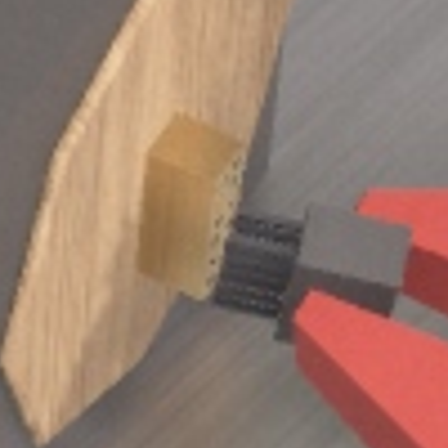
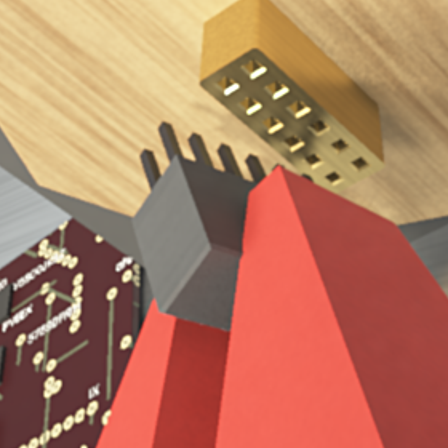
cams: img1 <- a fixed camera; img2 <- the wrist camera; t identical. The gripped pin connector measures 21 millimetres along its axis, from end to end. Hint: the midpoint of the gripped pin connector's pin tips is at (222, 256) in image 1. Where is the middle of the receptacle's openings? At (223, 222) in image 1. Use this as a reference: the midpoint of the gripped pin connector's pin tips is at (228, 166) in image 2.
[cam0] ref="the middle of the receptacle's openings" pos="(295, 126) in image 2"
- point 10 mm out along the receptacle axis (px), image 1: (297, 255)
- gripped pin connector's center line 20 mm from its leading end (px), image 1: (387, 295)
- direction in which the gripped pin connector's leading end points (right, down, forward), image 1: [-0.97, -0.23, 0.04]
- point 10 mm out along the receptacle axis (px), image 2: (296, 199)
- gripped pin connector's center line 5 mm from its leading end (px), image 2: (241, 197)
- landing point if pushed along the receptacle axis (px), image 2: (229, 142)
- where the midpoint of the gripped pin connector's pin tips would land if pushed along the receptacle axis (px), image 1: (198, 245)

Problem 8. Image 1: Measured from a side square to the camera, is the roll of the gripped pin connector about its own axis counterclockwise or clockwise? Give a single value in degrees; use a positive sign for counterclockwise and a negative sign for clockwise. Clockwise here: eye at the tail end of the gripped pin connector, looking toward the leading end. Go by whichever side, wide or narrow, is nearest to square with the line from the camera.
-25.3

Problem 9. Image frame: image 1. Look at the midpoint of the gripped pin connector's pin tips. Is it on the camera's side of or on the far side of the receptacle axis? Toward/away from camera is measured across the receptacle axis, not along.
camera's side

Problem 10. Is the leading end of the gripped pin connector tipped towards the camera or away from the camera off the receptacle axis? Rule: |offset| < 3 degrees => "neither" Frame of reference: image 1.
towards

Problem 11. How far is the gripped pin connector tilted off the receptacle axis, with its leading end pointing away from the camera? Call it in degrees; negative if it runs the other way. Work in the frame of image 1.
-15.3

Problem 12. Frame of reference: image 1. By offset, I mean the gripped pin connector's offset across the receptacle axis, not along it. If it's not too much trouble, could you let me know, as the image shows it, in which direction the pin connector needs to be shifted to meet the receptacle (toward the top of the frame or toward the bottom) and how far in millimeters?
Toward the top of the frame, 3.7 mm

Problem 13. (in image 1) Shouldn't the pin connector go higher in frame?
Yes

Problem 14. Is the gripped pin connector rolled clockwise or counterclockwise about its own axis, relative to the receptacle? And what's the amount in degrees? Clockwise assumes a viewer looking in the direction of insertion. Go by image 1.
counterclockwise, 15.1 degrees

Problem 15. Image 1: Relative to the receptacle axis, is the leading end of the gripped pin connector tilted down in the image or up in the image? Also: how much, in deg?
down, 10.7 degrees
